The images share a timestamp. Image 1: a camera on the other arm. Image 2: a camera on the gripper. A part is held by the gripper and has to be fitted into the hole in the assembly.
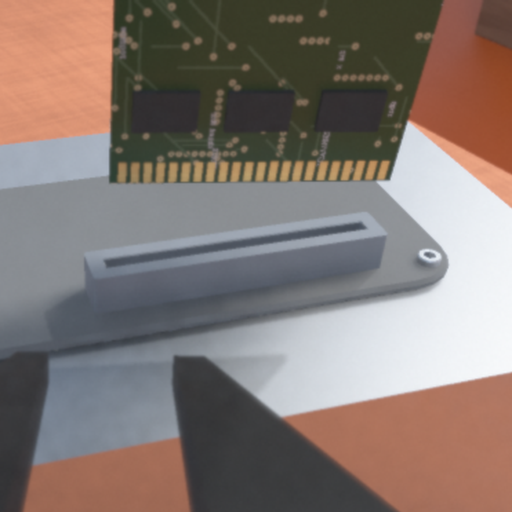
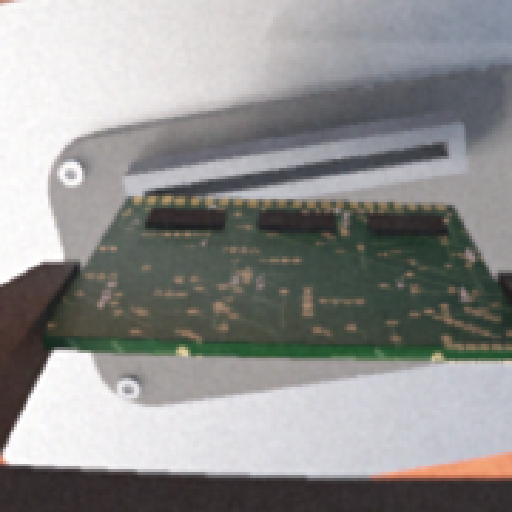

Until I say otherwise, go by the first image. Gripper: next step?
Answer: Swing the part's tail end 2.8 degrees left and 5.8 degrees away from the camera, pivoting on its leading end. Roll it 10.9 degrees counterclockwise, as seen from its tail end. Shift the part 0.9 mm left and 0.7 mm toward the camera. Then push it straight in.
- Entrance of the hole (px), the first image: [238, 243]
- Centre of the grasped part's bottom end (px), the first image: [250, 180]
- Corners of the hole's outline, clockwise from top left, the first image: [103, 259], [360, 221], [366, 228], [106, 267]
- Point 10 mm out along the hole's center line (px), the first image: [243, 191]
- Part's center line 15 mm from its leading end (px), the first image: [264, 96]
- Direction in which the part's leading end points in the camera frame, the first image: [-0.04, 0.71, 0.71]
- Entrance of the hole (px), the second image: [296, 173]
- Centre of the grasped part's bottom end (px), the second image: [290, 204]
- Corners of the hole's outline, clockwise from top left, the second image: [144, 190], [447, 142], [449, 157], [147, 205]
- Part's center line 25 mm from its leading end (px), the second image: [289, 260]
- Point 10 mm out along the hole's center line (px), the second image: [297, 197]
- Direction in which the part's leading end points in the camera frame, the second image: [-0.02, -0.29, 0.96]
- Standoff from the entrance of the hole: 11.8 mm
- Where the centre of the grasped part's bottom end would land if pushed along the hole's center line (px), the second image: [289, 176]
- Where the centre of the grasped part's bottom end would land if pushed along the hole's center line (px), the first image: [244, 241]

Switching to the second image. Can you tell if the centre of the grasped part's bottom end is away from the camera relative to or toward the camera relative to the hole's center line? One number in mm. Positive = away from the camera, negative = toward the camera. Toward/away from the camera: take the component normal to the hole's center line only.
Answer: 0.4

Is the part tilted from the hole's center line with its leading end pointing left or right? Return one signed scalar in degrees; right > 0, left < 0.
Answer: 0.9
